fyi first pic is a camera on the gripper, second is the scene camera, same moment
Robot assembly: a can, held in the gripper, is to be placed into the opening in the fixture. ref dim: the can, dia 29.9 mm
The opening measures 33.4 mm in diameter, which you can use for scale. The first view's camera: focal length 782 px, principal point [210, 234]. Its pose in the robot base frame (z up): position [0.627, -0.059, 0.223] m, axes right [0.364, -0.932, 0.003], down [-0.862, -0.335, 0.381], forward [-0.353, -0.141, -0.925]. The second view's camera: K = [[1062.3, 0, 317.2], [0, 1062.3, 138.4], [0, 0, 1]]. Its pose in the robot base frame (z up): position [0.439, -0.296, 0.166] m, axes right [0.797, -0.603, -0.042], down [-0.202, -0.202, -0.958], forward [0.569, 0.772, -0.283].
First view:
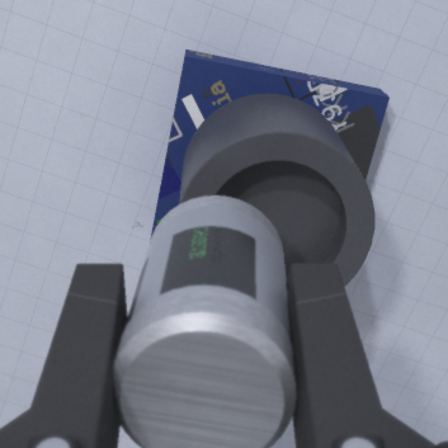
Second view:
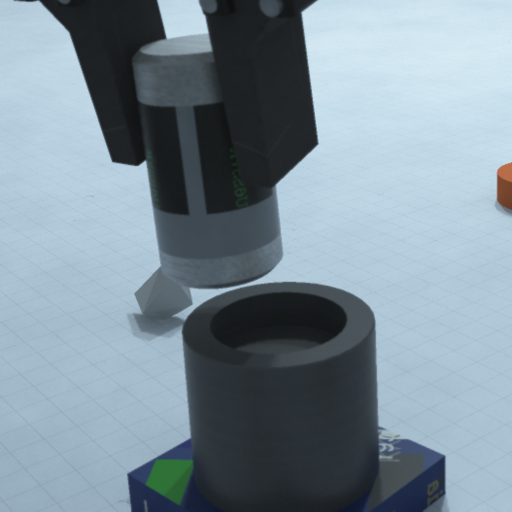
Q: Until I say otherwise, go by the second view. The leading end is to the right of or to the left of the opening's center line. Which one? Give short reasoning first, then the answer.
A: Leading end at [223, 267], opening at [278, 321]
Gap along the axis ≈ 12.0 mm
Pushed straight in, it lands at [226, 312]
Its miss has a component of 51.4 px left
Scale that way ≈ 4.08 px/mm
Offset = 51.4 / 4.08 = 12.6 mm
Answer: left
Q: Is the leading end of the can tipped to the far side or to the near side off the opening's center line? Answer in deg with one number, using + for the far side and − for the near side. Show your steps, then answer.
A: Leading end at [223, 267]
50 mm back along its center line: [198, 68]
If it were straight, that would be at [209, 68]
The difference has a component of 1.0 px to the far side
At about 0.93 px/mm, that's 1.0 / 0.93 = 1.1 mm
Its tail end leans asin(1.1 / 50) = 1° that way, so its leading end points to the near side
Answer: -1
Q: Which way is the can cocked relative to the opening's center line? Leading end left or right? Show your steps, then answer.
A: Leading end at [223, 267]
50 mm back along its center line: [198, 68]
If it were straight, that would be at [209, 68]
The difference has a component of 10.2 px left
At about 4.33 px/mm, that's 10.2 / 4.33 = 2.4 mm
Its tail end leans asin(2.4 / 50) = 3° that way, so its leading end points right
Answer: right
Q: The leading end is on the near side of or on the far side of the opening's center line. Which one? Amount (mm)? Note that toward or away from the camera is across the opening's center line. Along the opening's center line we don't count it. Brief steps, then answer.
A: The second view: leading end at [223, 267], opening at [278, 321]
The first view: leading end at [216, 255], opening at [276, 227]
Let g be the gap along the axis, d the offset away from the second view's camera, and s the offset to the right in the second view
s ≈ -12.6 mm
In the second view it looks 13.8 mm out along the axis: 0.9 g + 0.44 d + 0.01 s = 13.8
In the first view it looks 3.1 mm out along the axis: 0.38 g - 0.85 d - 0.37 s = 3.1
Solving: g = 12.0 mm, d = 7.2 mm
Answer: far side, 7.2 mm
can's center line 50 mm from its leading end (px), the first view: [203, 381]
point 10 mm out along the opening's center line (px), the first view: [279, 244]
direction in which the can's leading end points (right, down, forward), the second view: [0.09, 0.96, 0.27]
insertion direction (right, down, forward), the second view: [0.04, 0.96, 0.28]
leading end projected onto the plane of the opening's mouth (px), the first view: [215, 234]
